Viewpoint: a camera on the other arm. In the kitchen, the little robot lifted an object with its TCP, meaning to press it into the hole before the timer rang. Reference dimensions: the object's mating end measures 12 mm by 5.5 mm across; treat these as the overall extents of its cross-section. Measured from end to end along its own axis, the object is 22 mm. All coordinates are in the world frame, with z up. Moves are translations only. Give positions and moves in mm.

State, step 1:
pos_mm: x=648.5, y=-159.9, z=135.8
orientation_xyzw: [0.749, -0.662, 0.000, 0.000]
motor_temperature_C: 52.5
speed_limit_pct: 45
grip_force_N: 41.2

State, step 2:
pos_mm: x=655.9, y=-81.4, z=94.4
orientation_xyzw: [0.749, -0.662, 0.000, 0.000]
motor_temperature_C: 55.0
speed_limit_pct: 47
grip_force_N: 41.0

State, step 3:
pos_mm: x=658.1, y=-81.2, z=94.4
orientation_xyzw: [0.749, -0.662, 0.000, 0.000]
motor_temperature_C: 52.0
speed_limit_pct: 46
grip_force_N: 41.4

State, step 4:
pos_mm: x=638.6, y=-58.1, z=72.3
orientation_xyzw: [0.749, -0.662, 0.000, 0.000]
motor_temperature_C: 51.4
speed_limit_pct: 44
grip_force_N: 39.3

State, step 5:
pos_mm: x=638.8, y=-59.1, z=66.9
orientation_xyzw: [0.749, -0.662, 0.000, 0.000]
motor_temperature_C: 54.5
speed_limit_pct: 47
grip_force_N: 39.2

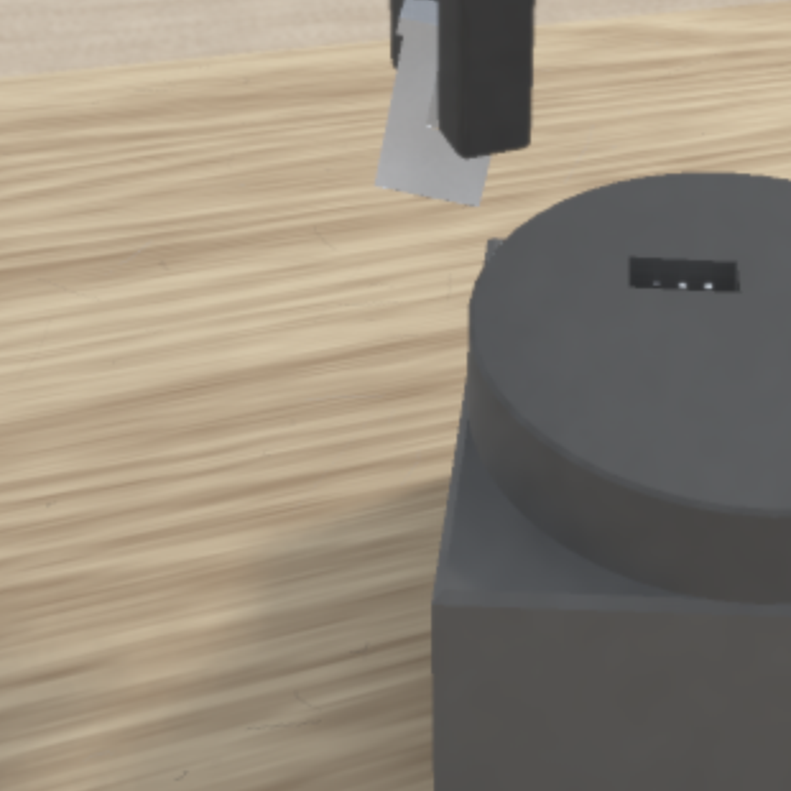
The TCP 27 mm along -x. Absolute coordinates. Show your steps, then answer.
Now at x=638.8, y=-59.1, z=66.9
Move by x=-27.0, y=0.0, z=0.0
x: 638.8 - 27.0 = 611.8
y: -59.1 + 0.0 = -59.1
z: 66.9 + 0.0 = 66.9
Final answer: x=611.8, y=-59.1, z=66.9

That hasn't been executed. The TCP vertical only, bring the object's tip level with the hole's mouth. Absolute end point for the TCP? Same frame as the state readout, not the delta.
x=638.8, y=-59.1, z=62.6

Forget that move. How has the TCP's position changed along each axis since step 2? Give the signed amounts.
x=-17.1, y=22.3, z=-27.5
